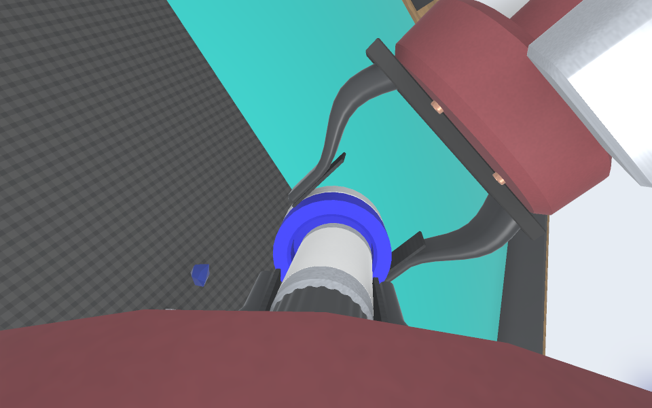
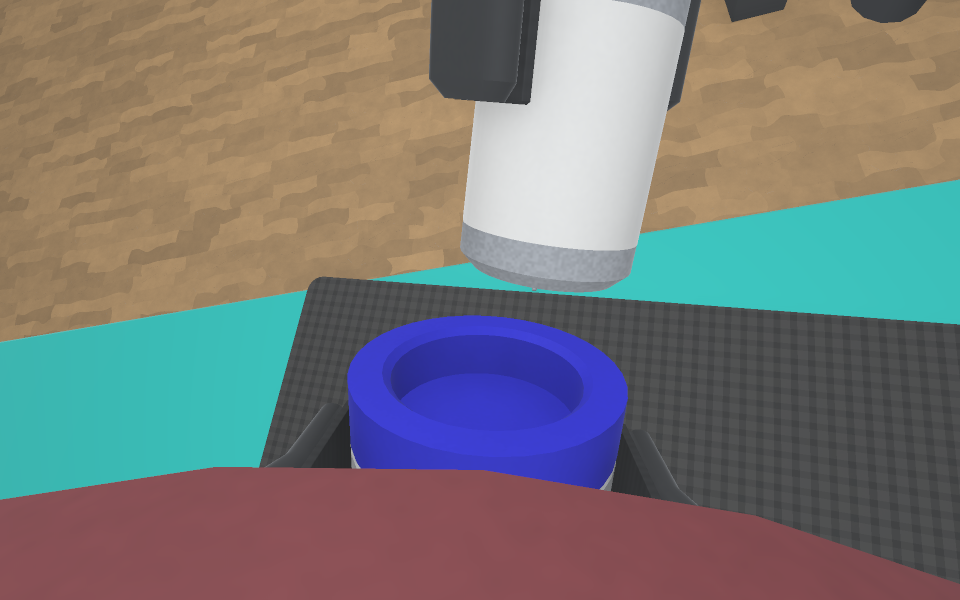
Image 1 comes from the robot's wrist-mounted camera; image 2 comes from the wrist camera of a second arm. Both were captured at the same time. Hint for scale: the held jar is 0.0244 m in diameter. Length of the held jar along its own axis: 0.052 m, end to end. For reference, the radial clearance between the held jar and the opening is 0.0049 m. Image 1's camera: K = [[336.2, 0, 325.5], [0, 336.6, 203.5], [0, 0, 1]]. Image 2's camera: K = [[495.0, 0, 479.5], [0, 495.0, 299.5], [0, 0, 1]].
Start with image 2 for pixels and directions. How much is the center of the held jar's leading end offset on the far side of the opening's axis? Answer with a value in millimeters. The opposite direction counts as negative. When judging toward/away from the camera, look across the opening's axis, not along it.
-8.8
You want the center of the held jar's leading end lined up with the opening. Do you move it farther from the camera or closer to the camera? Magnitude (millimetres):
8.8 mm farther
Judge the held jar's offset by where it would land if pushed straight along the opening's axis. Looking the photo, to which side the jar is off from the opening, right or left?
Right
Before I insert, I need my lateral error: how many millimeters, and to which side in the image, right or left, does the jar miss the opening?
7.3 mm, right
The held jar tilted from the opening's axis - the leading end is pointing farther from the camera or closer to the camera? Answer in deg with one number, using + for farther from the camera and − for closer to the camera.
-3
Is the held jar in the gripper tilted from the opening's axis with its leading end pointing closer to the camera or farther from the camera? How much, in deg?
3 deg closer
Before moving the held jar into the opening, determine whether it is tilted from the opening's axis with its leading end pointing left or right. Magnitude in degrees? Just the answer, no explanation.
4 deg left
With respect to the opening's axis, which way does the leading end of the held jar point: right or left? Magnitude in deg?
4 deg left
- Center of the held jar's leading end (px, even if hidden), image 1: [335, 255]
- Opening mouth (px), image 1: [331, 257]
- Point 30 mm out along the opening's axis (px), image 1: [330, 298]
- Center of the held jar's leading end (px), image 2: [541, 270]
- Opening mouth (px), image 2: [487, 368]
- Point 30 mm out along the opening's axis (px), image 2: [498, 199]
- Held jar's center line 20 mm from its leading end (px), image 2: [565, 125]
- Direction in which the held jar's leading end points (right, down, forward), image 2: [-0.12, 0.94, 0.31]
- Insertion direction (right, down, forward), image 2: [-0.05, 0.93, 0.36]
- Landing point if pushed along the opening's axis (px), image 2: [528, 398]
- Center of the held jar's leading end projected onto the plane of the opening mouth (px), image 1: [336, 231]
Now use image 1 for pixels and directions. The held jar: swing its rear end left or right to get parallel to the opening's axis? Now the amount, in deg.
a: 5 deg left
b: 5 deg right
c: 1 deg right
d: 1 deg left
b
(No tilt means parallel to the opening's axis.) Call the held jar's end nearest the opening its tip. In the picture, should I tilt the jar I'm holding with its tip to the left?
Yes
